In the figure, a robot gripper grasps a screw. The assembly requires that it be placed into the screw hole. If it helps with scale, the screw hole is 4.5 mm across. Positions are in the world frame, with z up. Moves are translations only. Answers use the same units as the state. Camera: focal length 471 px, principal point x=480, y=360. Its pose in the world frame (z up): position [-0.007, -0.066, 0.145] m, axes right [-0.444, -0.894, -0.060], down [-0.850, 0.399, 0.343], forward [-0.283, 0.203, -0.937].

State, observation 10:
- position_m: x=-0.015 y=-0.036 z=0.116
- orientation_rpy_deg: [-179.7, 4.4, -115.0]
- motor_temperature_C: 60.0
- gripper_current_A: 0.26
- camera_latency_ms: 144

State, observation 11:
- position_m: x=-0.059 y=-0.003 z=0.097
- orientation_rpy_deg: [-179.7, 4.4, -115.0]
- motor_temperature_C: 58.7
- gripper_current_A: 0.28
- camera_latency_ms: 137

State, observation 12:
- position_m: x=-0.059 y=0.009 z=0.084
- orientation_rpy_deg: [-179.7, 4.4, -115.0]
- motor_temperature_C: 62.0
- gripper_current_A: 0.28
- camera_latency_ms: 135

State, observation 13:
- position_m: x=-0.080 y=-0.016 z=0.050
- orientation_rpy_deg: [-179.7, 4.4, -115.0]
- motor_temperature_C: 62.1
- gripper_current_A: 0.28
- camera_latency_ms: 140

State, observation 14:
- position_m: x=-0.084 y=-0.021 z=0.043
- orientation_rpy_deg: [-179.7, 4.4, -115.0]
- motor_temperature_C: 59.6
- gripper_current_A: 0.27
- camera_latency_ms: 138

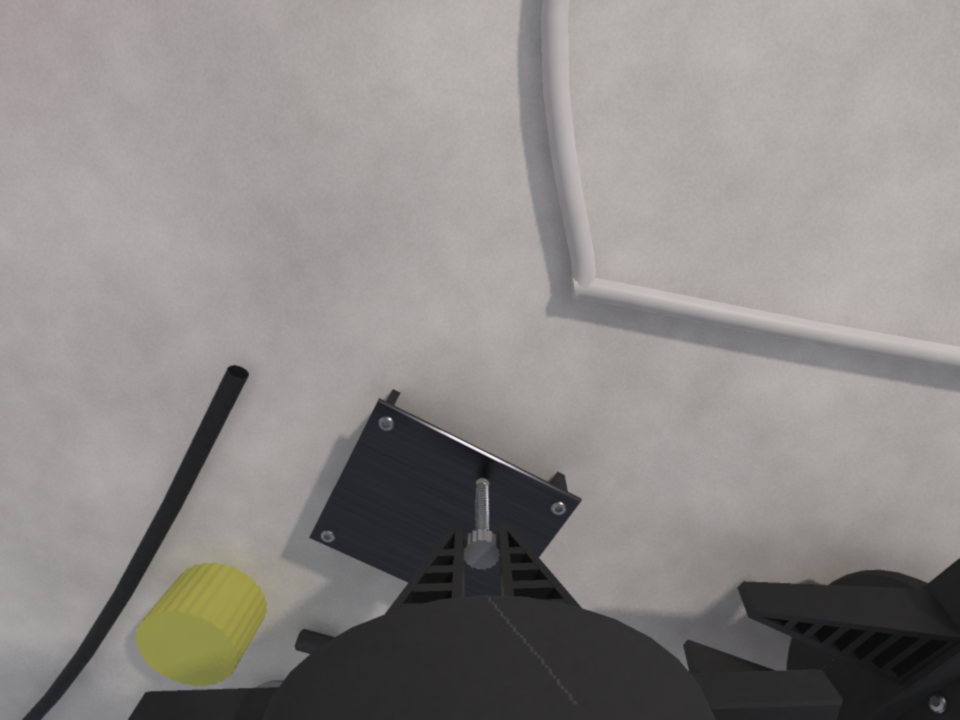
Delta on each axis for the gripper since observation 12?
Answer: x=-0.025 y=-0.030 z=-0.041
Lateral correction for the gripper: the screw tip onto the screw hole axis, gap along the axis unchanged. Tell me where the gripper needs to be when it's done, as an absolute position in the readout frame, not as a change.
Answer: x=-0.084 y=-0.021 z=0.043
